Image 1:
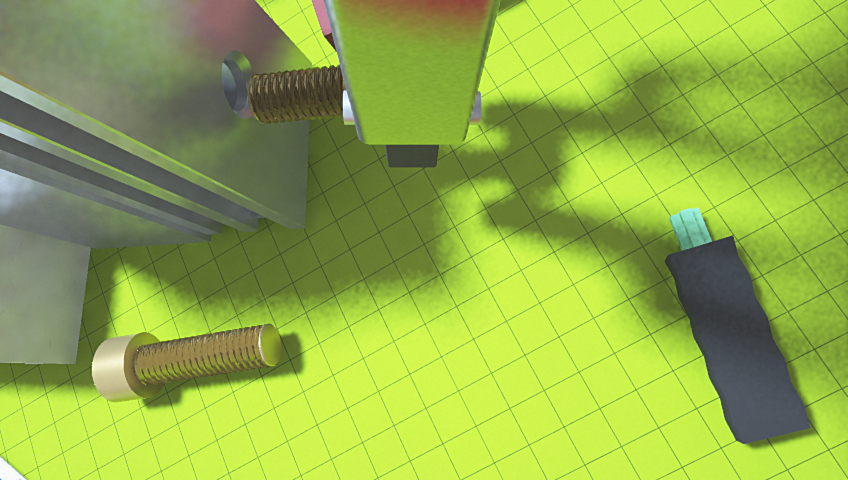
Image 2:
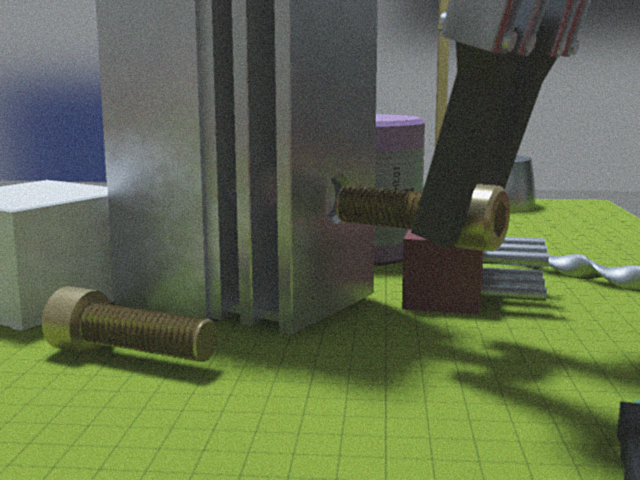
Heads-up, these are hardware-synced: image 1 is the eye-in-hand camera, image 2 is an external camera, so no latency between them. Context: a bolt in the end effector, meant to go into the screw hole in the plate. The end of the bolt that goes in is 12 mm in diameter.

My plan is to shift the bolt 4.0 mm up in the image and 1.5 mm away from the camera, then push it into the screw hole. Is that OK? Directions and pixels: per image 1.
Yes. It's already straight, so go ahead.
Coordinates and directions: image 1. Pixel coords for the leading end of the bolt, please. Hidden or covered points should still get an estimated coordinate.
x=259, y=99
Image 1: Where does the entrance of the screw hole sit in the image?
x=240, y=84
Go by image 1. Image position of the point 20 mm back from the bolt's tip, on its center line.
x=336, y=91
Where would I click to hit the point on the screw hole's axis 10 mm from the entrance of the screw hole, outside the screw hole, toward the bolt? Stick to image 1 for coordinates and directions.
x=277, y=79
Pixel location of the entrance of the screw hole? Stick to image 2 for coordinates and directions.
x=338, y=198
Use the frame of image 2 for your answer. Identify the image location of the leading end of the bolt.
x=344, y=203
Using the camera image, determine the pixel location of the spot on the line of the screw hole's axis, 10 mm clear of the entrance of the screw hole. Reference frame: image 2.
x=365, y=201
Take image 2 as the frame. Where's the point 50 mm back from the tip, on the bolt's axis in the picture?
x=497, y=219
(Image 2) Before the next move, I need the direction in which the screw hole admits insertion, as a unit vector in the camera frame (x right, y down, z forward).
[-0.84, -0.11, 0.52]
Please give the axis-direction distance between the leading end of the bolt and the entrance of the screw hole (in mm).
4.9 mm
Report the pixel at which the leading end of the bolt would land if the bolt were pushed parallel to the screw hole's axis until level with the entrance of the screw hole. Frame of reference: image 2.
x=331, y=202
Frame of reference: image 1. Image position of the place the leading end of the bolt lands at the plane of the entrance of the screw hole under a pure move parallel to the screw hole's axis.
x=240, y=101
